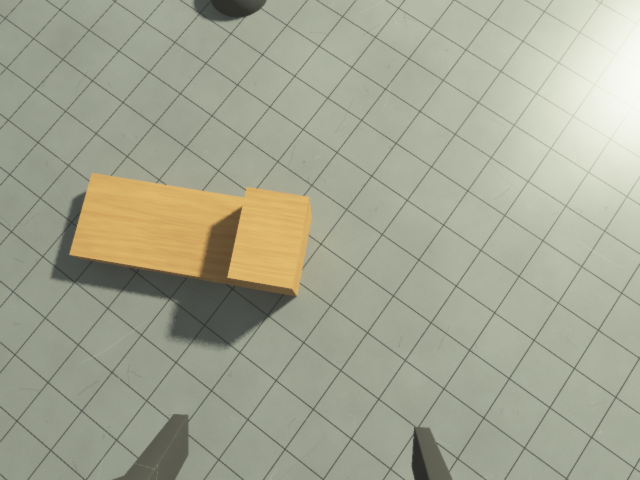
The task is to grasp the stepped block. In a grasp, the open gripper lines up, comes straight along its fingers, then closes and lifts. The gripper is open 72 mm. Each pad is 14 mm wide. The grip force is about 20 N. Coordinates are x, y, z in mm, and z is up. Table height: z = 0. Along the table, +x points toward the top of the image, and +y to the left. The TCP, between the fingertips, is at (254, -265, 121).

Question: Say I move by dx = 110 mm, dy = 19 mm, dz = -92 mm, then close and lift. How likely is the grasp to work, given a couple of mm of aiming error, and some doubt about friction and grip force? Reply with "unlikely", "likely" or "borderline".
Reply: likely
